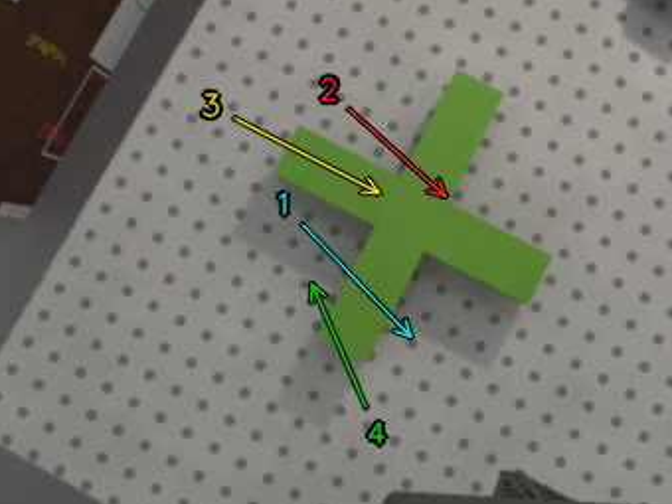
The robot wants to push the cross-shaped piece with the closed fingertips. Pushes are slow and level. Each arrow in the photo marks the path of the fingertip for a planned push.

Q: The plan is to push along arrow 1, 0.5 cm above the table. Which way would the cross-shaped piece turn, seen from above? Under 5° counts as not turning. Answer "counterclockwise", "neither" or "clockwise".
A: counterclockwise
